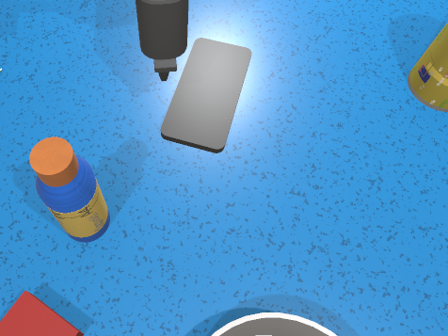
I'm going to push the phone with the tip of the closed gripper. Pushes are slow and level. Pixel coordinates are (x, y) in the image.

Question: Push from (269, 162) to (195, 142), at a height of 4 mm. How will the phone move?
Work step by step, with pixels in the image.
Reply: In the image, it goes mostly left.
The center of mass is at (208, 91).
The push's line passes below the center of mass.
Pushing left, below the center of mass, turns it clockwise.
Answer: It slides, and turns clockwise by about 20° (seen from above).
